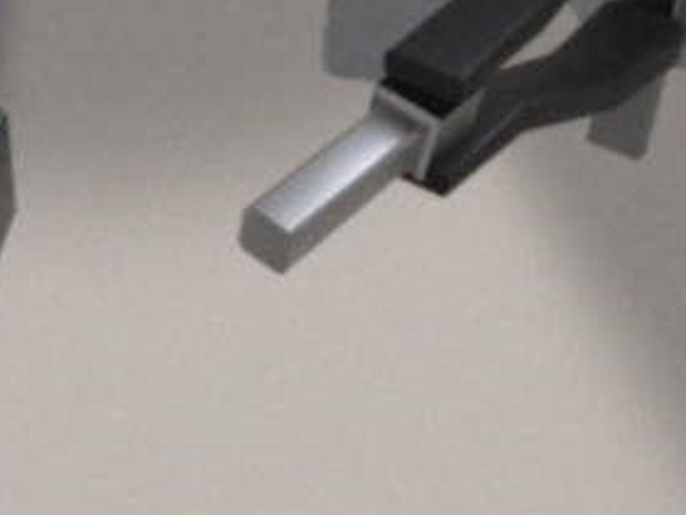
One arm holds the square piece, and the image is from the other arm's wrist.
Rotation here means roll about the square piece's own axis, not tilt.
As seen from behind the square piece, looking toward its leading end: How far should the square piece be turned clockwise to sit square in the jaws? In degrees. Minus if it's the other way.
9

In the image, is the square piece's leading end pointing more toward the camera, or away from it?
toward

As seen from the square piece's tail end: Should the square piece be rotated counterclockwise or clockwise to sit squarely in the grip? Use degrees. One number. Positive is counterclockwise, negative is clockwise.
-9
